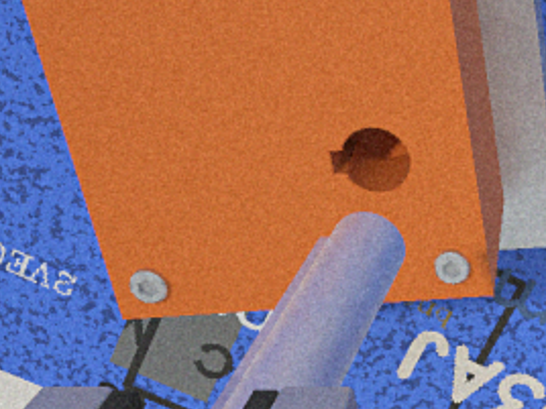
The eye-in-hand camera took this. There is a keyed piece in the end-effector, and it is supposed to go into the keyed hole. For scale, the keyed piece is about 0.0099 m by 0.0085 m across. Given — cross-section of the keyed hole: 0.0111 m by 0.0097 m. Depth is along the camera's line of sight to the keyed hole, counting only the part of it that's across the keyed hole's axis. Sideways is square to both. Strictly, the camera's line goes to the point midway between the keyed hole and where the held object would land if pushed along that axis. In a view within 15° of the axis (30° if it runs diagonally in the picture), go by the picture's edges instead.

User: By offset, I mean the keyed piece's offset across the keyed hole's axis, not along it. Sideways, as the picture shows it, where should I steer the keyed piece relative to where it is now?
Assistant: Further left
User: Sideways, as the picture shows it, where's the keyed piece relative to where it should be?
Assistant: Too far right
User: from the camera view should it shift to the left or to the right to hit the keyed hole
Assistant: to the left
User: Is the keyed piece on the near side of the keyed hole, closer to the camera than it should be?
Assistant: Yes
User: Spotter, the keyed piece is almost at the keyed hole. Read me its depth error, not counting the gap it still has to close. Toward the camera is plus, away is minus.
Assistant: +7.6 mm
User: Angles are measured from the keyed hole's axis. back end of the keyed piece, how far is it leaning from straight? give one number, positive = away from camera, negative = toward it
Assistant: +3°
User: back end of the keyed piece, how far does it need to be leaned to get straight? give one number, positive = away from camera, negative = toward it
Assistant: -3°
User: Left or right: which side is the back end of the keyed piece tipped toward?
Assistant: Left
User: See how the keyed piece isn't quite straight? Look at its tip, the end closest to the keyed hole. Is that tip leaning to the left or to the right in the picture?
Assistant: Right
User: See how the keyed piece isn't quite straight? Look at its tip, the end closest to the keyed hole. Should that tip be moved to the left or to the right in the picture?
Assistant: Left
